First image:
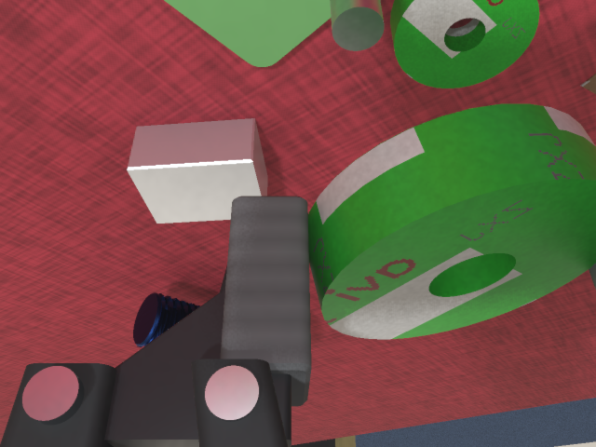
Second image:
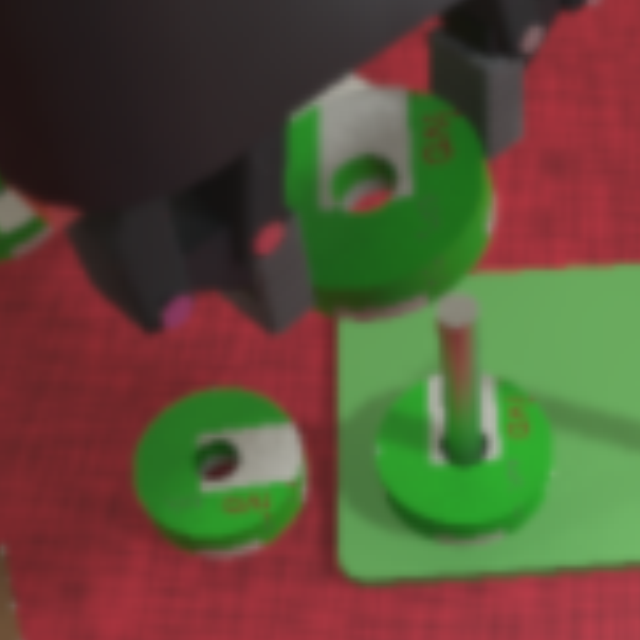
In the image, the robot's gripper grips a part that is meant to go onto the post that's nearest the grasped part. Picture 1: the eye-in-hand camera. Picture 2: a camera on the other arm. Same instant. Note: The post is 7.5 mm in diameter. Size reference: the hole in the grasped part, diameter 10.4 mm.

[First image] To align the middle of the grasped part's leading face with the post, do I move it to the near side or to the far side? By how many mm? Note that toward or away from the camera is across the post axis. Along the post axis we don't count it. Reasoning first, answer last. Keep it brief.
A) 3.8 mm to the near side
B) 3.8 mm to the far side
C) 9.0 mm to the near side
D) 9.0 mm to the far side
The first image: leading end at x=441, y=207, post at x=358, y=29
The second image: leading end at x=378, y=219, post at x=457, y=309
Let g be the gap along the axis, d the offset away from the first image's camera, and s the offset to the right in the first image
s ≈ 7.3 mm
In the first image it looks 22.7 mm out along the axis: 0.6 g + 0.8 d - 0.06 s = 22.7
In the second image it looks -11.4 mm across the axis (right is positive): -0.88 d - 0.48 s = -11.4
Solving: g = 26.6 mm, d = 9.0 mm
Answer: C

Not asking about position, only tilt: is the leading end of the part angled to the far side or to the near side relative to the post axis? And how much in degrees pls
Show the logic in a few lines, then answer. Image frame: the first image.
If it were straight, the part would be seen about 57° from end-on
It's seen about 61° from end-on
Its tail end leans 61 - 57 = 4° to the far side, so its leading end points to the near side
Answer: near side, 4°

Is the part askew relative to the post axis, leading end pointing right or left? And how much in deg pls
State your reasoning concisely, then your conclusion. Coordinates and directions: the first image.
Leading end at x=441, y=207
10 mm back along its center line: x=472, y=276
If it were straight, that would be at x=455, y=278
The difference has a component of 16.8 px right
At about 8.95 px/mm, that's 16.8 / 8.95 = 1.9 mm
Its tail end leans asin(1.9 / 10) = 11° that way, so its leading end points left
Answer: left, 11°
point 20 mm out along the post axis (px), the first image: x=369, y=132
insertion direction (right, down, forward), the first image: [-0.01, -0.83, 0.56]
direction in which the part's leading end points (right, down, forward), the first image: [-0.20, -0.82, 0.54]
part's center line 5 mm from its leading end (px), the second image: x=371, y=201
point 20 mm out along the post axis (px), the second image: x=453, y=232
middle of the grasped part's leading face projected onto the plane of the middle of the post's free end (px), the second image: x=391, y=322
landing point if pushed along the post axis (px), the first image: x=414, y=67
